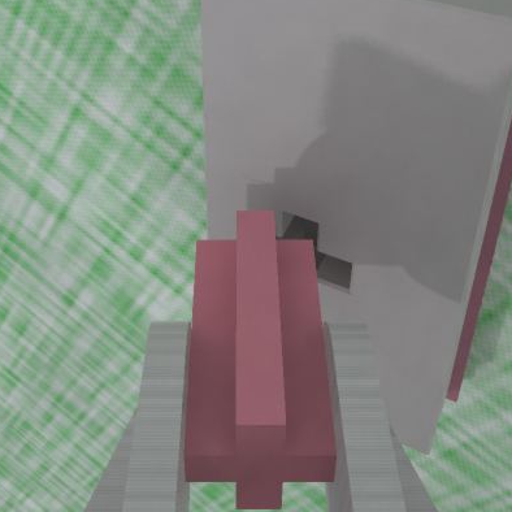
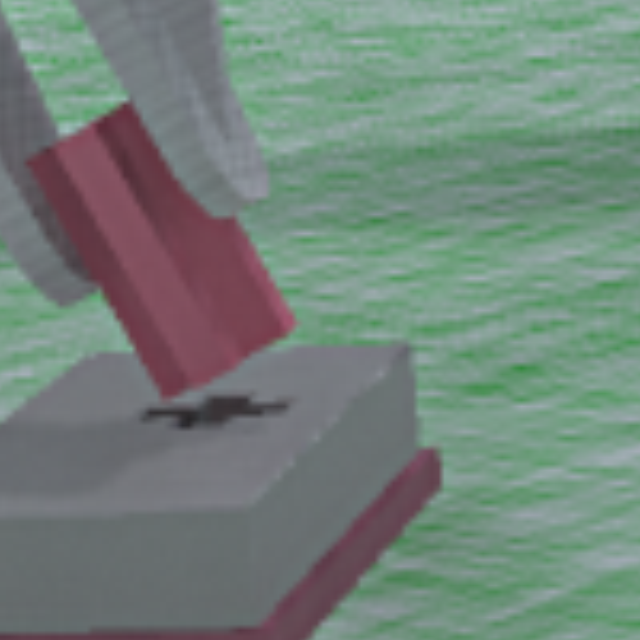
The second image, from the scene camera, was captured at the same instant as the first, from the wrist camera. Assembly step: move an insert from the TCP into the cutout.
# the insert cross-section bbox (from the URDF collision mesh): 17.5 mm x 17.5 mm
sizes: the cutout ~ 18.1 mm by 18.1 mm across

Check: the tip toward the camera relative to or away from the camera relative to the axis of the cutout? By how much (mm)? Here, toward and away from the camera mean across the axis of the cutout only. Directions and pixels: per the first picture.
Toward, 4 mm
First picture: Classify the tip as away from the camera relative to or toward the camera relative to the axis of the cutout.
Toward
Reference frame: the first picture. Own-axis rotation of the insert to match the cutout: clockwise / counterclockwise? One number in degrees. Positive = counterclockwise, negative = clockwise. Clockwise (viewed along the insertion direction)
0
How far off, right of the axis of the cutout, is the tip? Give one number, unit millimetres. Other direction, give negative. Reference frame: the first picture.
-6
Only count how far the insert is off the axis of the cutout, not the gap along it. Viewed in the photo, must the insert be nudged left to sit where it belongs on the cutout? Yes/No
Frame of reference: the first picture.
No
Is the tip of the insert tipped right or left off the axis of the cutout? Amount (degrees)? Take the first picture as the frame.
Left, 25 deg
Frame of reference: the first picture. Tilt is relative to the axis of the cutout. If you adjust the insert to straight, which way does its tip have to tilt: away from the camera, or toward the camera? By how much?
Toward the camera, 9 degrees
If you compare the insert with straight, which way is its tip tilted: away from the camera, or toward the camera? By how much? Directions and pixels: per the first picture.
Away from the camera, 9 degrees
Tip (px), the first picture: (254, 252)
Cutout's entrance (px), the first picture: (296, 259)
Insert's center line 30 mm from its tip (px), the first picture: (259, 442)
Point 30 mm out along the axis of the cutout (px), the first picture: (209, 416)
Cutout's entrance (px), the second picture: (213, 409)
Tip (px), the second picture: (232, 363)
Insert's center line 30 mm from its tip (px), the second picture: (106, 146)
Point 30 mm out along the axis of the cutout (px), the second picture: (193, 165)
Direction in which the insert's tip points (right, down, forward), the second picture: [0.50, 0.87, 0.06]
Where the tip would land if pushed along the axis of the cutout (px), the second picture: (236, 419)
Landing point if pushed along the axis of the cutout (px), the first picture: (272, 223)
